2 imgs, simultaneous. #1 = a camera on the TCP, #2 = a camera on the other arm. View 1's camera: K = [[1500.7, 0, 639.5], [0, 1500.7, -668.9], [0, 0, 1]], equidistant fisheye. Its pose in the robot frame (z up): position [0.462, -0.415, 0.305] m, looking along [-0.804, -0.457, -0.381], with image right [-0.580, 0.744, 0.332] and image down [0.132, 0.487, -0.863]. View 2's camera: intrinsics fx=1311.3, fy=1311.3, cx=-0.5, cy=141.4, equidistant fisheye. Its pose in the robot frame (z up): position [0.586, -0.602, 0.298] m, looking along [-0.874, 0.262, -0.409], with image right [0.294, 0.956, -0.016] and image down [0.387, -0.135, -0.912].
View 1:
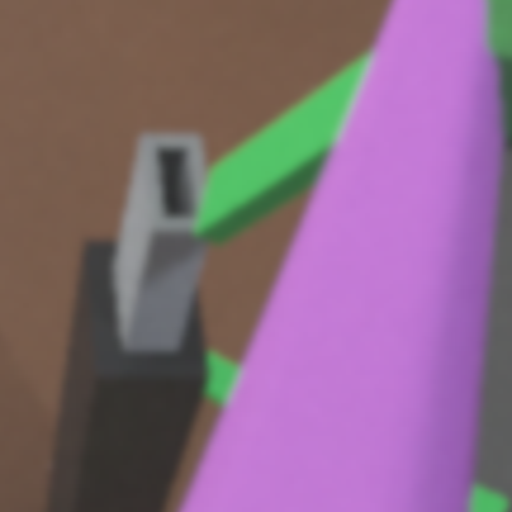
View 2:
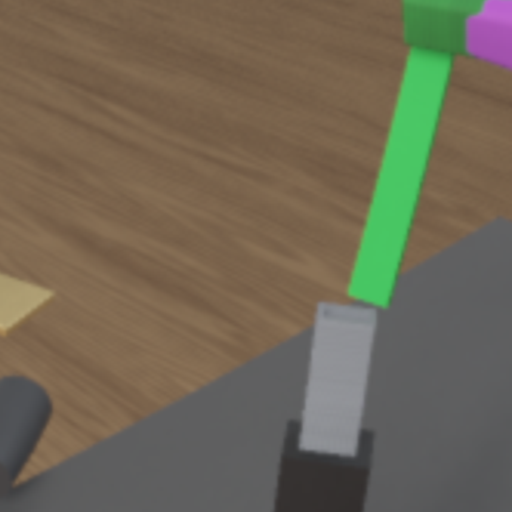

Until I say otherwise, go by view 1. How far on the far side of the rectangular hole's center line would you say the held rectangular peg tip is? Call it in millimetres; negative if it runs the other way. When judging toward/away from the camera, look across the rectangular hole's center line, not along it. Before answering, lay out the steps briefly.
View 1: lower end at [215, 207], rectangular hole at [176, 181]
View 2: lower end at [368, 300], rectangular hole at [346, 314]
Let g be the gap along the axis, d the offset away from view 1's camera, and s the offset to the right in view 1
s ≈ 4.7 mm
In view 1 it looks -1.6 mm out along the axis: 0.52 g + 0.86 d - 0.02 s = -1.6
In view 2 it looks 3.4 mm out along the axis: 0.86 g + 0.17 d + 0.49 s = 3.4
Solving: g = 1.8 mm, d = -2.9 mm
Answer: -2.9
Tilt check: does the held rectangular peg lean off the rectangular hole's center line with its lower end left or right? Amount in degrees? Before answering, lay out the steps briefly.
Lower end at [215, 207]
20 mm back along its center line: [310, 142]
If it were straight, that would be at [244, 110]
The difference has a component of 73.0 px right
At about 10.39 px/mm, that's 73.0 / 10.39 = 7.0 mm
Its back end leans asin(7.0 / 20) = 20° that way, so its lower end points left
Answer: 20 deg left
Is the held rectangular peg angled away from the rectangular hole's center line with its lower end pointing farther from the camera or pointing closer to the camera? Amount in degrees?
2 deg farther
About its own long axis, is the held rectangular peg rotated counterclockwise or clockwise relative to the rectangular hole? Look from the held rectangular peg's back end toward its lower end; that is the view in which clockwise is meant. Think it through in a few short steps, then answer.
Across its lower end, its midline runs from [202, 201] to [227, 213]
Matched to the rectangular hole, that would run from [202, 205] to [228, 209]
So it's rolled about 18° clockwise
Answer: clockwise
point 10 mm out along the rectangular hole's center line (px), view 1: [188, 135]
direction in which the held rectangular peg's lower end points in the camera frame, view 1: [-0.64, 0.69, 0.34]
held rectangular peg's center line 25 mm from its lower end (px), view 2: [400, 184]
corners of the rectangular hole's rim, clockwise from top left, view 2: [325, 306], [369, 312], [368, 321], [323, 315]
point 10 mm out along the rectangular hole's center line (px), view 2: [352, 271]
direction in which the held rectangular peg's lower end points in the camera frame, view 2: [-0.22, 0.97, 0.14]
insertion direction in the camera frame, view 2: [0.02, 0.91, 0.41]
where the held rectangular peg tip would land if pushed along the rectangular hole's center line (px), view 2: [367, 307]
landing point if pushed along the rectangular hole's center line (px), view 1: [212, 215]
